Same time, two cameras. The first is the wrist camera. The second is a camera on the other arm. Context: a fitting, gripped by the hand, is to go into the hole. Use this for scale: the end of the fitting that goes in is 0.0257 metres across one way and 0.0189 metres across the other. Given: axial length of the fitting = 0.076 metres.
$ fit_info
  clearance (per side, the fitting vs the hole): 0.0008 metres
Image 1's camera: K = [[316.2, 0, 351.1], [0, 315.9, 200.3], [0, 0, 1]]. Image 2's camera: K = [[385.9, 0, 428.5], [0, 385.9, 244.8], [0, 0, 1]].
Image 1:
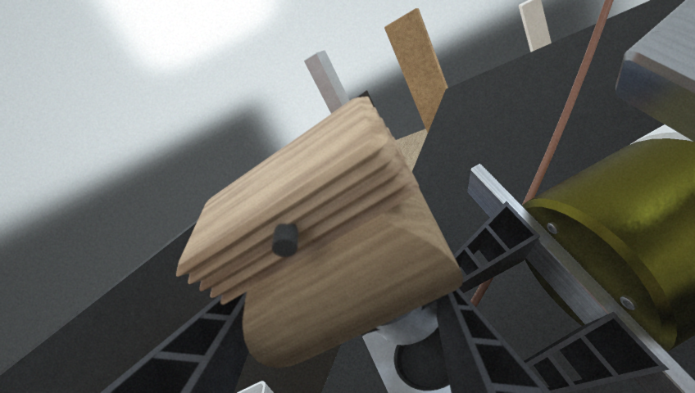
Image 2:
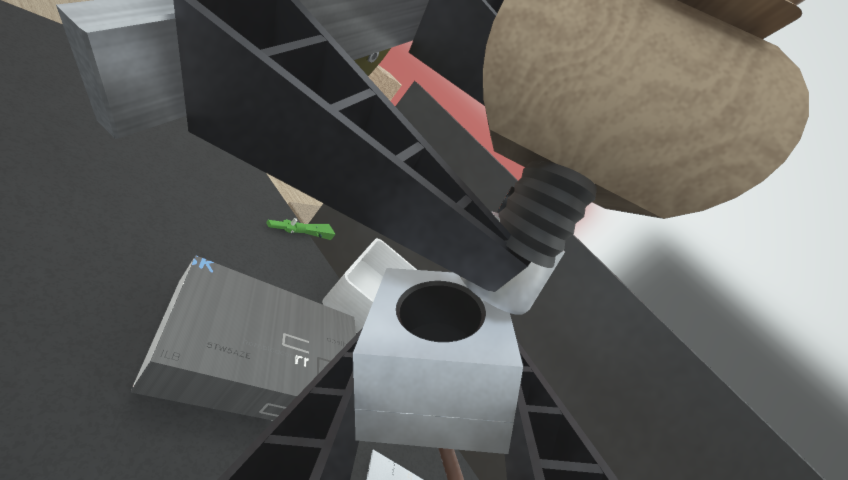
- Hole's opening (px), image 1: [431, 352]
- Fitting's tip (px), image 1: [412, 318]
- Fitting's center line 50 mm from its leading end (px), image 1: [334, 240]
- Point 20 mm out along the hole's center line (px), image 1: [427, 347]
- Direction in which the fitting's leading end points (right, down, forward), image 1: [0.55, 0.65, 0.53]
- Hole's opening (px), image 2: [440, 307]
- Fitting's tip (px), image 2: [492, 290]
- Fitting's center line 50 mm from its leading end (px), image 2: [606, 95]
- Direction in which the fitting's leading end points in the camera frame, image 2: [-0.46, 0.86, 0.21]
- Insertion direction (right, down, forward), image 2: [-0.05, 0.93, 0.37]
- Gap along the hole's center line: 6 mm
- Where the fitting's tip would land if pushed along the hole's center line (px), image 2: [489, 311]
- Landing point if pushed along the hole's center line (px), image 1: [414, 321]
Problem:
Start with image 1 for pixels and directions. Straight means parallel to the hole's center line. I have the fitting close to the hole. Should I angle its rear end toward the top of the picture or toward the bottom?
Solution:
Bottom
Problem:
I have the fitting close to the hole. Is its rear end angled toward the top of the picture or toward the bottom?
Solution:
Top
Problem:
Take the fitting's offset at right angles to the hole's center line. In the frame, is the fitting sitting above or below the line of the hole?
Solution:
Above
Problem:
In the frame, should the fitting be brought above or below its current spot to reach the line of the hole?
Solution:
Below
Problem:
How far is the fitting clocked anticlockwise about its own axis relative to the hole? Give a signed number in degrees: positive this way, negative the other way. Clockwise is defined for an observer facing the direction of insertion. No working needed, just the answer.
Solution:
-10.3
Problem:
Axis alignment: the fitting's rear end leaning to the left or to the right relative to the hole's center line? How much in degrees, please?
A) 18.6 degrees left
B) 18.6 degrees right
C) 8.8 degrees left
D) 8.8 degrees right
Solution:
A
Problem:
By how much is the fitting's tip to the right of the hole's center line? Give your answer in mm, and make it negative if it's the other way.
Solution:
-5
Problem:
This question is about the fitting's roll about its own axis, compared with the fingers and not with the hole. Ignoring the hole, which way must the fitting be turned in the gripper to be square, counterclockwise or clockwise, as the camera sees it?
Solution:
It must be turned clockwise in the gripper.
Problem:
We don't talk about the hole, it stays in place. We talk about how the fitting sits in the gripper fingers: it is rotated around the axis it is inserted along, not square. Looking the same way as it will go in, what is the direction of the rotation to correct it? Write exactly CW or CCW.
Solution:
CW
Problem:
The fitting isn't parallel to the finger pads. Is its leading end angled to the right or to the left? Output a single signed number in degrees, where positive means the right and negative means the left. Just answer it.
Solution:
35.9
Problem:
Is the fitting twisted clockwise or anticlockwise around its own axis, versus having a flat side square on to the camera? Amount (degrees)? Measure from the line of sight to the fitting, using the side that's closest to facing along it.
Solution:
Clockwise, 25.7 degrees
